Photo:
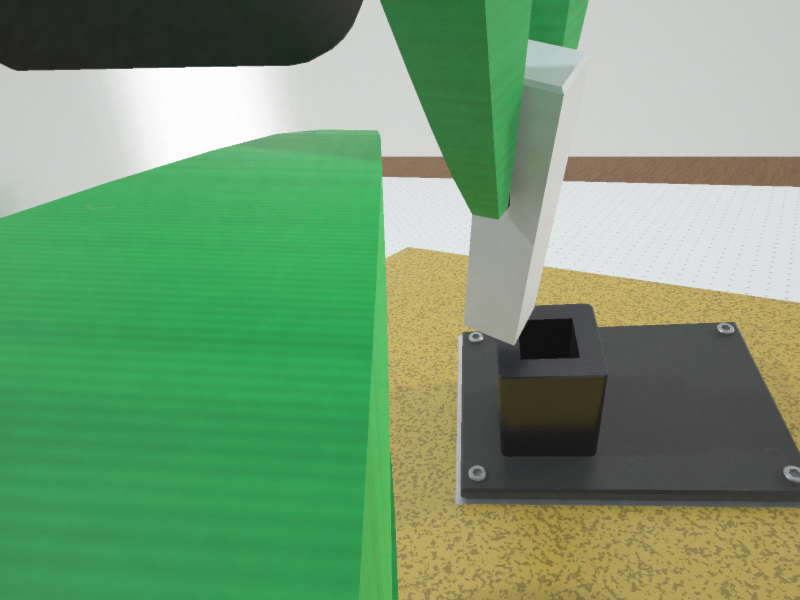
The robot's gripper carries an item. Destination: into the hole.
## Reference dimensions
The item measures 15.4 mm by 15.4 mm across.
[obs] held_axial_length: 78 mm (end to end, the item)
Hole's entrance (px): [547, 338]
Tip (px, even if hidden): [498, 317]
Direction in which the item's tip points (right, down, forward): [0.04, 0.64, 0.77]
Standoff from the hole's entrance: 9.3 mm
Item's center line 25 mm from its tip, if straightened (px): [496, 248]
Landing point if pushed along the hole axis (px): [499, 340]

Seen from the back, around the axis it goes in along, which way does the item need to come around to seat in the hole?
Counterclockwise

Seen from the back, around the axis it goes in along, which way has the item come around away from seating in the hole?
Clockwise

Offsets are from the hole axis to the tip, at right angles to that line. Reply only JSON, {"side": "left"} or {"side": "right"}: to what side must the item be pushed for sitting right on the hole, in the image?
{"side": "right"}

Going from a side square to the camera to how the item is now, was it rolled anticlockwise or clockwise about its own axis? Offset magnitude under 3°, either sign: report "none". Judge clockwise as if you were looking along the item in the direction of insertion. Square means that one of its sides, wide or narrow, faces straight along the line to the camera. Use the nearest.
Clockwise

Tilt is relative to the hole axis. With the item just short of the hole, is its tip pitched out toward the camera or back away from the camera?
Back away from the camera

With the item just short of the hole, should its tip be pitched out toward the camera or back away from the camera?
Out toward the camera
